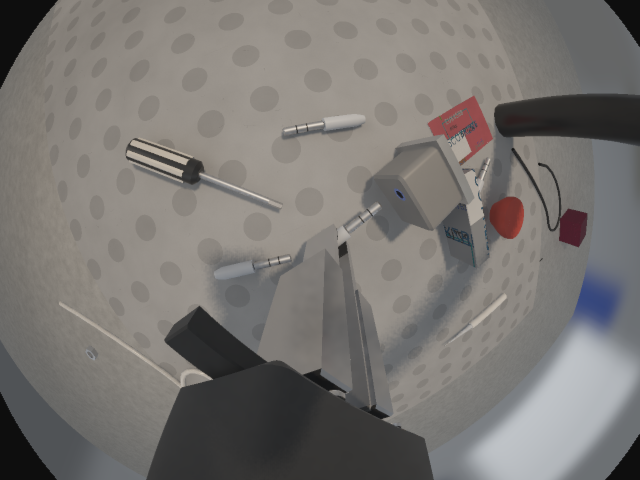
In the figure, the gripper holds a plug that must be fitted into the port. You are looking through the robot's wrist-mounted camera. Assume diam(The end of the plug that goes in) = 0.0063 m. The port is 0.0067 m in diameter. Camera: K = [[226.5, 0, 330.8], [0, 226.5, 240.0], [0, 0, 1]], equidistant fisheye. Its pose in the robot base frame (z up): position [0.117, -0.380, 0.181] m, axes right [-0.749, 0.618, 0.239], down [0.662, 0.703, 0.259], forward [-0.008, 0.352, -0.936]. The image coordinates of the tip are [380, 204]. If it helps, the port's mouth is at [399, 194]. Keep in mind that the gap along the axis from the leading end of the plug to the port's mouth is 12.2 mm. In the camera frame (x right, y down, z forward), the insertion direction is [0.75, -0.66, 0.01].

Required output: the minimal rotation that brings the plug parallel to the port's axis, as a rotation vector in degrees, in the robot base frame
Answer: [0, -9, 0]

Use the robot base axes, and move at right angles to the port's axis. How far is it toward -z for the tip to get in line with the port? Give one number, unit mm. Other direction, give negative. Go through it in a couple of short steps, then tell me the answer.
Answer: Move toward the bottom of the picture ≈ 4.0 mm, along [0.00, 0.92, 0.39]
Move away from the viewer ≈ -9.5 mm, along [0.00, 0.39, -0.92]
z: 4.0 × 0.39 + -9.5 × -0.92 = 10.3 mm
=> -10.3

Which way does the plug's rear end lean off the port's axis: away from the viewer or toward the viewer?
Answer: away

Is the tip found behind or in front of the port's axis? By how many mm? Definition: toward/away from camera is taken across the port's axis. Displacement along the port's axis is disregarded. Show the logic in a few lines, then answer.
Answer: Tip at [380, 204], port at [399, 194]
Gap along the axis ≈ 12.2 mm
Pushed straight in, it lands at [392, 193]
Its miss has a component of 4.8 px away from the viewer
Scale that way ≈ 0.5 px/mm
Offset = 4.8 / 0.5 = 9.6 mm
=> behind, 9.6 mm

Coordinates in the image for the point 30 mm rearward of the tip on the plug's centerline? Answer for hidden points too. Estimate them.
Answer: [346, 231]

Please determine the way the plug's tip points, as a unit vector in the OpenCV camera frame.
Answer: [0.77, -0.62, -0.13]

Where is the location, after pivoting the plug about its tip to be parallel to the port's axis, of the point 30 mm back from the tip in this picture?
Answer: [348, 232]
